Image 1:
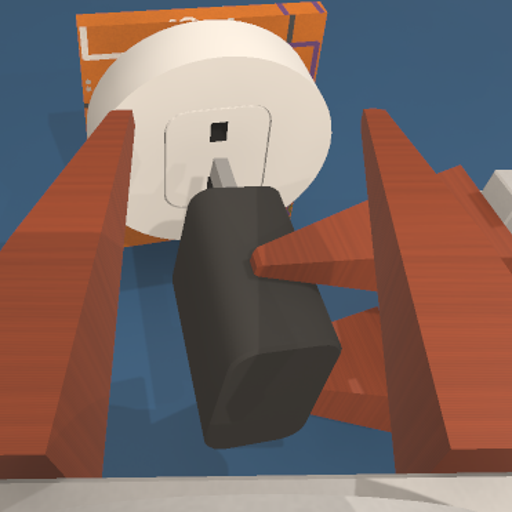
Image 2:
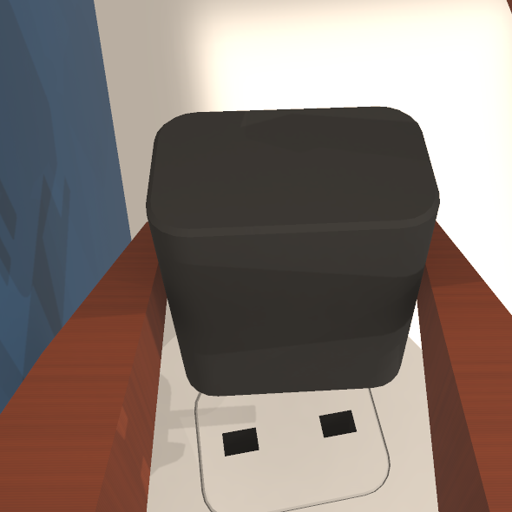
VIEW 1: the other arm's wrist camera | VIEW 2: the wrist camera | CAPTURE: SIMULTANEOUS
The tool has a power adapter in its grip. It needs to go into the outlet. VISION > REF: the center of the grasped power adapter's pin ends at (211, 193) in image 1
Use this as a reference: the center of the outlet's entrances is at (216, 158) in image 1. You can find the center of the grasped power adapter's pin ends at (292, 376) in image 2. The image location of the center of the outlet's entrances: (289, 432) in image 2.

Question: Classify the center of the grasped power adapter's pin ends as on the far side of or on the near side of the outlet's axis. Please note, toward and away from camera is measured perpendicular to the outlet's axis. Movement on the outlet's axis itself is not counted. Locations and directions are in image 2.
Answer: Far side
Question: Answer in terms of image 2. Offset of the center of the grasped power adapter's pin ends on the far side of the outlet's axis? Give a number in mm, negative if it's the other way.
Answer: 5
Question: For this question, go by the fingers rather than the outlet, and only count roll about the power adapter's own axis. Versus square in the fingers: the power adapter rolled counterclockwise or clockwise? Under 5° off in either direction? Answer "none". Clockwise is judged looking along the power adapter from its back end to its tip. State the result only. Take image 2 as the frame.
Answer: none
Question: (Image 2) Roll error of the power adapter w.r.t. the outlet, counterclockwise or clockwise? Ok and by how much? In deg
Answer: Clockwise, 7°
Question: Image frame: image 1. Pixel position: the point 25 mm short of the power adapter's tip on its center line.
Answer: (231, 262)
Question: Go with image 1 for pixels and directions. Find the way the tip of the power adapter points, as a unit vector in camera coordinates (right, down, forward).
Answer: [-0.27, -0.60, 0.75]
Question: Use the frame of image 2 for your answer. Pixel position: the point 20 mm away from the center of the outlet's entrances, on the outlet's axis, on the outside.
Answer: (289, 390)
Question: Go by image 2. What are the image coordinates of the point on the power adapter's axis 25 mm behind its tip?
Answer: (292, 310)
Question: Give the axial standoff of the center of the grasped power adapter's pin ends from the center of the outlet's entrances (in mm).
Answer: 16 mm
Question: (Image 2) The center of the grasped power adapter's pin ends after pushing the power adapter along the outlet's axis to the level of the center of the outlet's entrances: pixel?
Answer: (292, 409)
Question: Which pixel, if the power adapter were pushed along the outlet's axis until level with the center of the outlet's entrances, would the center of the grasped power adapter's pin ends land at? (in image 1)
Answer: (200, 157)
